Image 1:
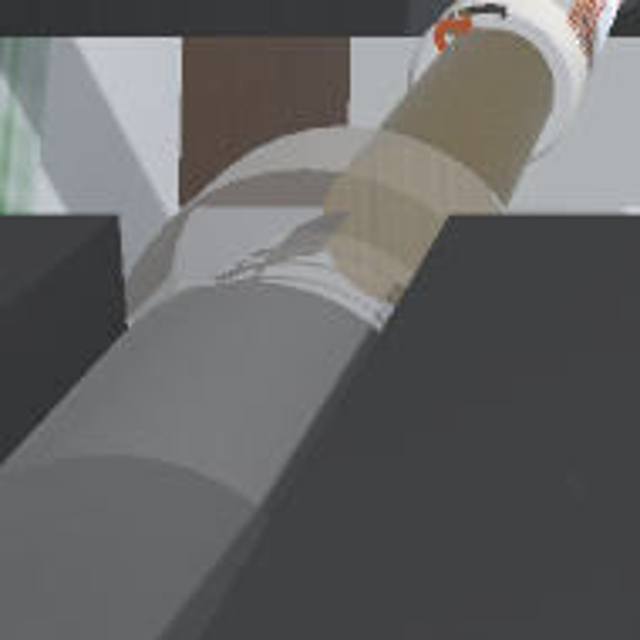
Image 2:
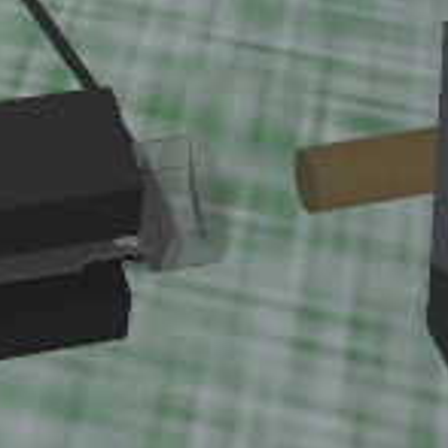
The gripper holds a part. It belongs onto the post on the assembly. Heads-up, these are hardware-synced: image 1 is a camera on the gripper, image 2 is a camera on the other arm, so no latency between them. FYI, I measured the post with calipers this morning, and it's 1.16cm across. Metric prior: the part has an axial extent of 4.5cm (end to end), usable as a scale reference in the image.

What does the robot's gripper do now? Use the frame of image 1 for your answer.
It's lined up and straight, so push it straight on.
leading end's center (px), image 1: (355, 305)
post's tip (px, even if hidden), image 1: (405, 226)
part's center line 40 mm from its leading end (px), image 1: (160, 603)
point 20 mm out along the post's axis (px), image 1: (347, 317)
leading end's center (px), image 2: (207, 197)
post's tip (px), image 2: (305, 181)
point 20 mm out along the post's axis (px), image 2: (195, 199)
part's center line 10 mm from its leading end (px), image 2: (150, 206)
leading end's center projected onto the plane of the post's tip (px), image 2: (305, 180)
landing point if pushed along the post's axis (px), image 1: (406, 225)
